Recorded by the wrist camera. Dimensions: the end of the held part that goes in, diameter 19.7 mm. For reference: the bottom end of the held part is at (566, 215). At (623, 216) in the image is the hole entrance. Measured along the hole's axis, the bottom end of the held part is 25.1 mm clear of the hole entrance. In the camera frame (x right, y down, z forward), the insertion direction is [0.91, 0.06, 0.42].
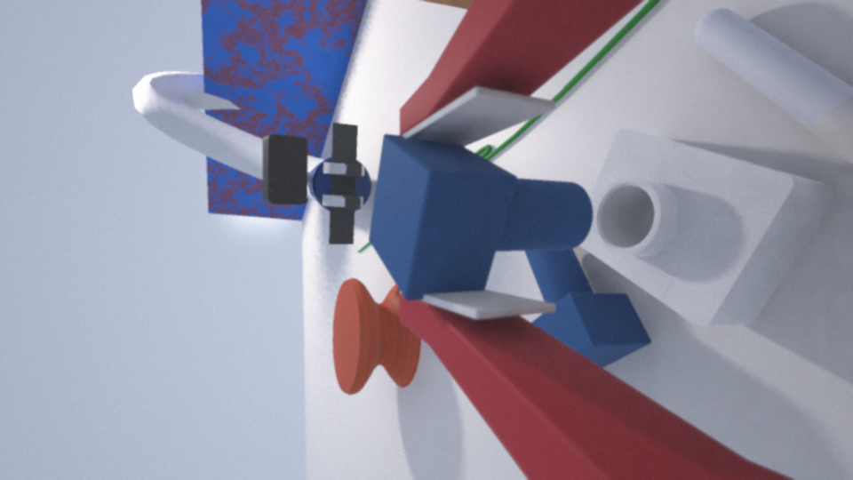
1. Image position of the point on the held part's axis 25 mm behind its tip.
(494, 214)
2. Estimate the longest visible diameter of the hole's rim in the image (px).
64
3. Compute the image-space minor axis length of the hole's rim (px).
53
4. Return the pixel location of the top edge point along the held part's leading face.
(569, 181)
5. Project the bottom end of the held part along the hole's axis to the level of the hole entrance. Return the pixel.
(626, 223)
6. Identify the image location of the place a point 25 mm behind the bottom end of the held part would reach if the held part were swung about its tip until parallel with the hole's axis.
(493, 207)
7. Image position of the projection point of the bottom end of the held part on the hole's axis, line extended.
(563, 208)
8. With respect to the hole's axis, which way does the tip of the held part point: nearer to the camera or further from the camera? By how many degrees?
1 deg further
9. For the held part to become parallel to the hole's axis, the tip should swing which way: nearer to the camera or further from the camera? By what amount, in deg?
1 deg nearer
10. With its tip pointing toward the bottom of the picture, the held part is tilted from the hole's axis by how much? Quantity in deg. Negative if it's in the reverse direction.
-4
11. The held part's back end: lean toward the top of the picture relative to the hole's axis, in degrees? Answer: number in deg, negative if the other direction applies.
-4
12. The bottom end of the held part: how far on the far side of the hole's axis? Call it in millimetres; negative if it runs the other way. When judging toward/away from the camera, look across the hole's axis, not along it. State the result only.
-1
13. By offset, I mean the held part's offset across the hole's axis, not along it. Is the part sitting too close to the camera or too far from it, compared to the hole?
Too close
